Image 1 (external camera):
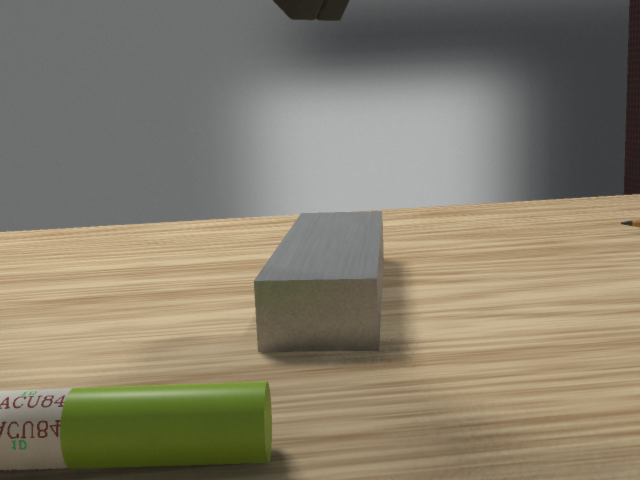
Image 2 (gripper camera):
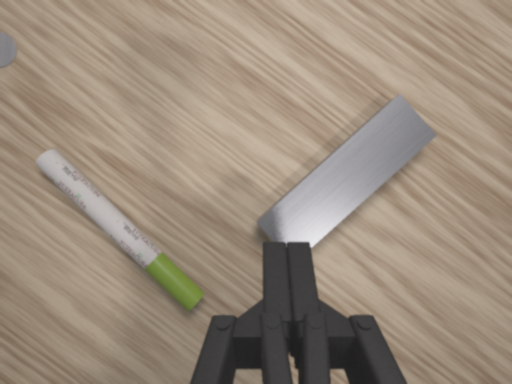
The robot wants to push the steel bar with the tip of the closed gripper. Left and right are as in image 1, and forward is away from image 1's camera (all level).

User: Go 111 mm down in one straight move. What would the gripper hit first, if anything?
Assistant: The steel bar
